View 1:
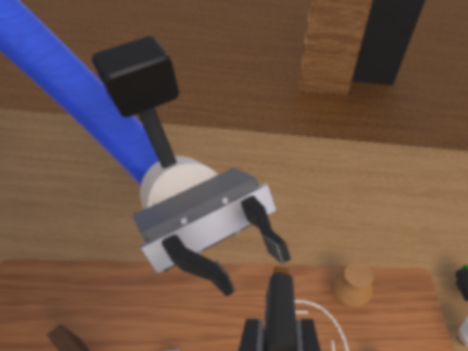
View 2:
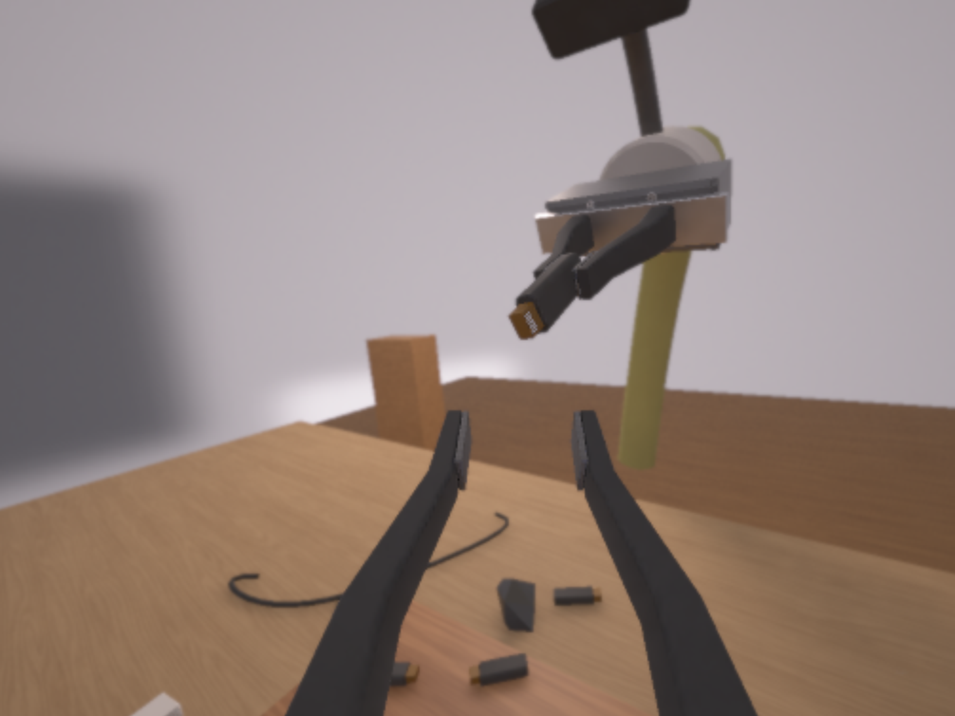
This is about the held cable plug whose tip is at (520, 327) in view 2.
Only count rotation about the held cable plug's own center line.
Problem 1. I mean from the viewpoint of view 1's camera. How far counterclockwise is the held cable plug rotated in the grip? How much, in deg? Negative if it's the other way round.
-12
